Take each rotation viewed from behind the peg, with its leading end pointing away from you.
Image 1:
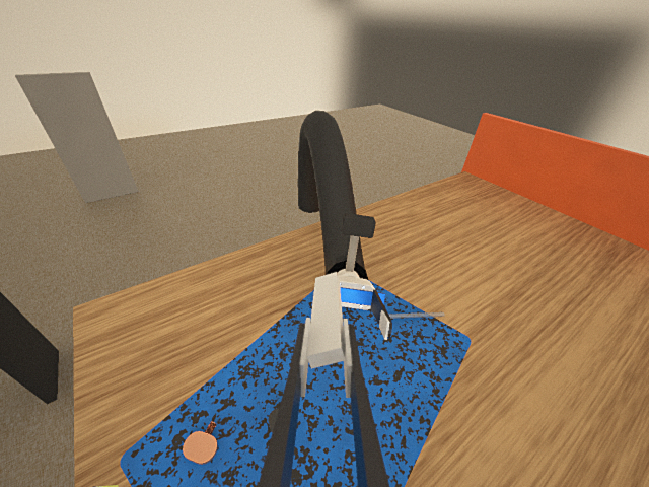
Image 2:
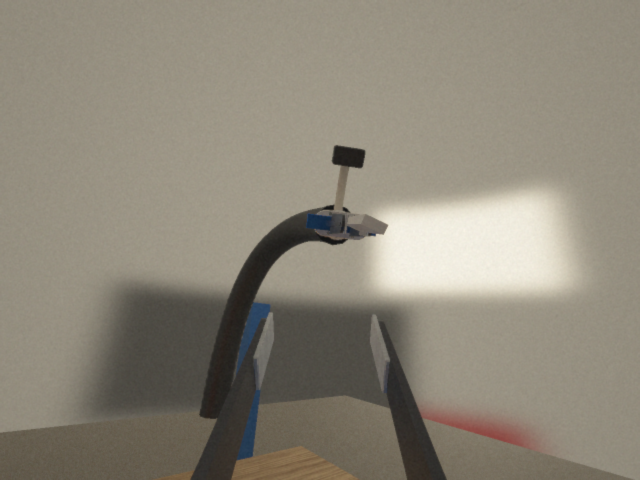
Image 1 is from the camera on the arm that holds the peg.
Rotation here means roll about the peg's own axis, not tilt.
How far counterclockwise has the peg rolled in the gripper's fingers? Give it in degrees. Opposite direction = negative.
18
